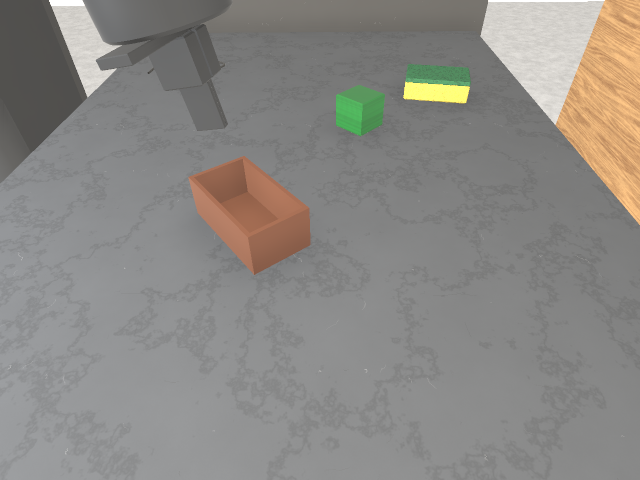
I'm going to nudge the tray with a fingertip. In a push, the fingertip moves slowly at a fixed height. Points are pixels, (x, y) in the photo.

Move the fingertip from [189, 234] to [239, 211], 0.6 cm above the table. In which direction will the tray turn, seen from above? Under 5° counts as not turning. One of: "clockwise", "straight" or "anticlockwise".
clockwise
